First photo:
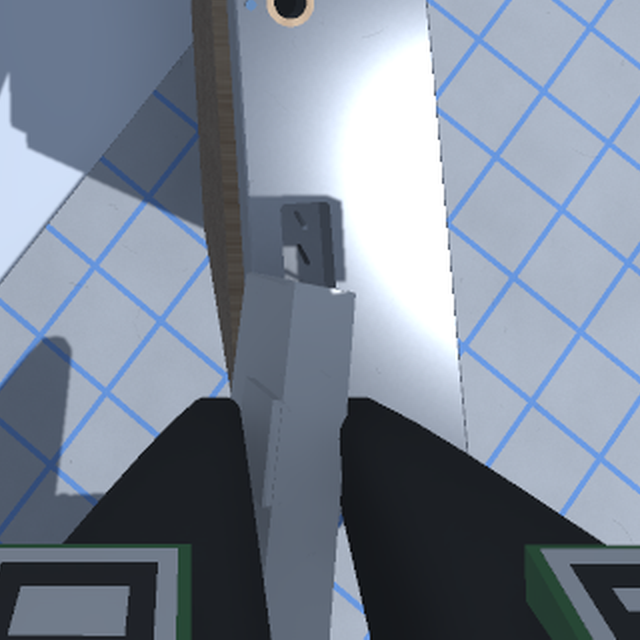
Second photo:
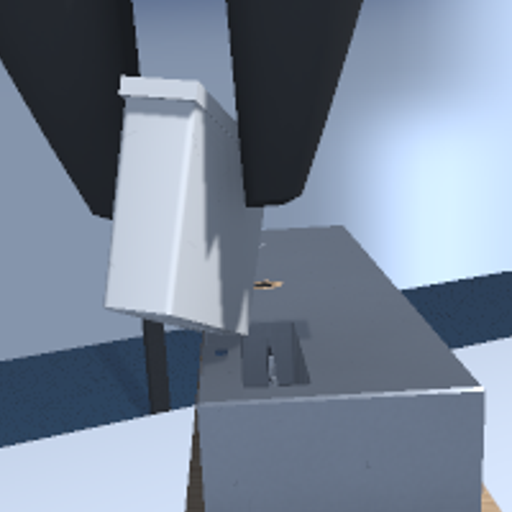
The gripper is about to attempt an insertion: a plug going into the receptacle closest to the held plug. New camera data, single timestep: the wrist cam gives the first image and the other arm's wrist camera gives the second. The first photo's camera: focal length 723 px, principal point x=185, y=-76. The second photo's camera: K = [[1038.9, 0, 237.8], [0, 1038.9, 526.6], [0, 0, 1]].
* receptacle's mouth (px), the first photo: x=313, y=320
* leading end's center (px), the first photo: x=254, y=407
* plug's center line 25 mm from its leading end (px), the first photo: x=308, y=458
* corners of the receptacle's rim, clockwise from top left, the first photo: x=279, y=204, x=329, y=201, x=347, y=439, x=296, y=443
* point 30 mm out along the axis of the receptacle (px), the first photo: x=359, y=420
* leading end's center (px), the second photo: x=184, y=325
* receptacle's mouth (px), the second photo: x=271, y=350
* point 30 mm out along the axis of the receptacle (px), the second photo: x=261, y=128
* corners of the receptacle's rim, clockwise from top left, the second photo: x=239, y=324, x=293, y=321, x=311, y=384, x=242, y=388
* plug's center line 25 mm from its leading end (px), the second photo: x=207, y=130
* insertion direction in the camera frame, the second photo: [0.06, 0.92, 0.39]
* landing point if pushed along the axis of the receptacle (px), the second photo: x=187, y=372
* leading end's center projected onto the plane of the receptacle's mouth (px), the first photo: x=249, y=385
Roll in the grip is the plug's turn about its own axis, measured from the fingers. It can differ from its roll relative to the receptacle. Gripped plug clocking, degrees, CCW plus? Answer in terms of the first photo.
-10°
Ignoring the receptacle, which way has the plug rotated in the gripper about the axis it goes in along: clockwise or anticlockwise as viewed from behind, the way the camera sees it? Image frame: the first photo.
clockwise
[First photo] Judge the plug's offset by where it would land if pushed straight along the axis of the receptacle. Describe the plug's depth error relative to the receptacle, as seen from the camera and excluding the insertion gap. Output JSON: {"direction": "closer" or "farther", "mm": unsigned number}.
{"direction": "farther", "mm": 7}
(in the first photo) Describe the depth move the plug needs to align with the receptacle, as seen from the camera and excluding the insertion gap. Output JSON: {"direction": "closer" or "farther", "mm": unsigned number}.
{"direction": "closer", "mm": 7}
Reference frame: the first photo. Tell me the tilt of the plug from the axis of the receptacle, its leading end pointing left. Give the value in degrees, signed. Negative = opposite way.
+14
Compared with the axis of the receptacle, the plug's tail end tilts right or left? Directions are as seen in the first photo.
right
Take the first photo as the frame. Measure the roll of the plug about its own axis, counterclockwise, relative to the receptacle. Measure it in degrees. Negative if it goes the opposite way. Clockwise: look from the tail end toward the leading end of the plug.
-15
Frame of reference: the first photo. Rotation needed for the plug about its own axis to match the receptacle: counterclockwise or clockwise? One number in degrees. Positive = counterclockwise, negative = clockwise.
+15
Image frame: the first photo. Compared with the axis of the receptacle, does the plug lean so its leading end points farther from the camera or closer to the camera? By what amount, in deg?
farther, 11°
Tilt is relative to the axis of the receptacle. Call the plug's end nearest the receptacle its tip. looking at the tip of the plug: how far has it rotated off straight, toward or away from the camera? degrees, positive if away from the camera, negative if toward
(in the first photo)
+11°
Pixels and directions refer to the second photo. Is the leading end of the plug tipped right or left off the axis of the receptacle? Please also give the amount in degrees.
left, 11°
